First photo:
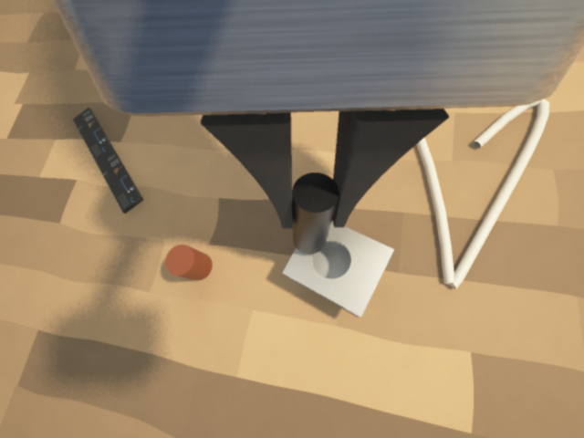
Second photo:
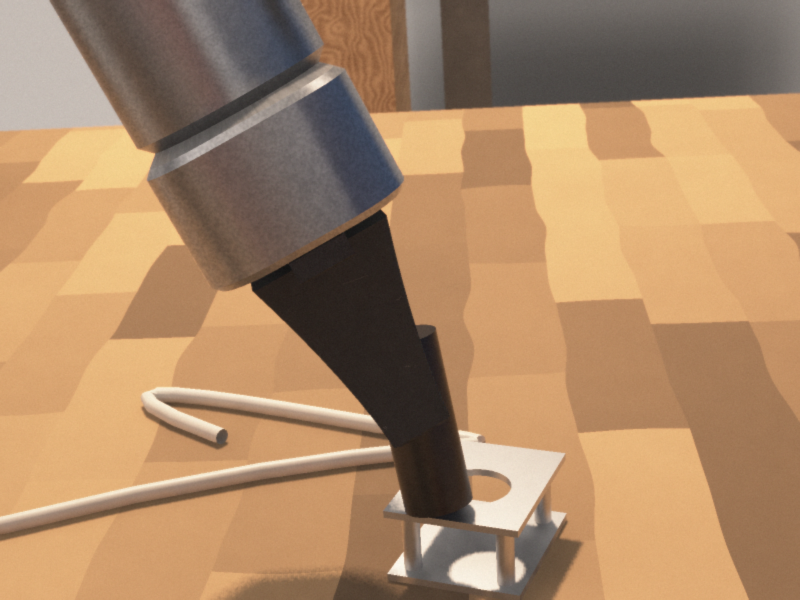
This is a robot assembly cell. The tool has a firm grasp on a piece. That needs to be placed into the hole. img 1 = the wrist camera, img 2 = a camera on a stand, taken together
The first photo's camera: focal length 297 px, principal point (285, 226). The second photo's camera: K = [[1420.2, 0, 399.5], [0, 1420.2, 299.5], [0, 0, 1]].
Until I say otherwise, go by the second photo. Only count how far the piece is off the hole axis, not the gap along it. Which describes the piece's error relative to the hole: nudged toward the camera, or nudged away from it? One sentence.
It's nudged toward the camera.
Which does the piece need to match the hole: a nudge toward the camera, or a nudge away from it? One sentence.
It needs a nudge away from the camera.
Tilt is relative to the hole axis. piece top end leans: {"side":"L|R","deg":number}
{"side":"L","deg":9}
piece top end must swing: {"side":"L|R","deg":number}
{"side":"R","deg":9}
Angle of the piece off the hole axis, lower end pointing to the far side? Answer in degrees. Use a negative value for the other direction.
-8
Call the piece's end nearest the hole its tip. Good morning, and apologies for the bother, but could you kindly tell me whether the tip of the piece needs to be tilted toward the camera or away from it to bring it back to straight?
Away
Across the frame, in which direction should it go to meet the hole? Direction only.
right
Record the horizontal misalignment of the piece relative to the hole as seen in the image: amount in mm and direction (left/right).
9.9 mm left
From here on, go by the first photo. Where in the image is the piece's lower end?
(309, 237)
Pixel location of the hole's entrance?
(331, 259)
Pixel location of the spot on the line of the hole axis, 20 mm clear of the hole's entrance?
(329, 251)
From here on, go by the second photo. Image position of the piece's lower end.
(438, 503)
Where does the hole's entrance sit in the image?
(474, 486)
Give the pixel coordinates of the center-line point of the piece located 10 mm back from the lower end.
(431, 468)
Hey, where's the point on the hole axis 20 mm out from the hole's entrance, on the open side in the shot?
(471, 421)
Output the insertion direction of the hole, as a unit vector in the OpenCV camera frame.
[0.06, 0.93, 0.36]
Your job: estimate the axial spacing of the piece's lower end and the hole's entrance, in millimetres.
2.1 mm
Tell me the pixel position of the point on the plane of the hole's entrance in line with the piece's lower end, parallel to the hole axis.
(439, 510)
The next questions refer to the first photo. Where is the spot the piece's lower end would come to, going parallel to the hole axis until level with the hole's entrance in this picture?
(310, 238)
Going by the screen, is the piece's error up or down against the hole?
The error is up on the screen.
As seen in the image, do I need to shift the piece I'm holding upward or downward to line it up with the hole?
downward
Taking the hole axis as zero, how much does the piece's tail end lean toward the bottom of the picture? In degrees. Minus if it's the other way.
-8
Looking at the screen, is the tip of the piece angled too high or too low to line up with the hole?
Too low
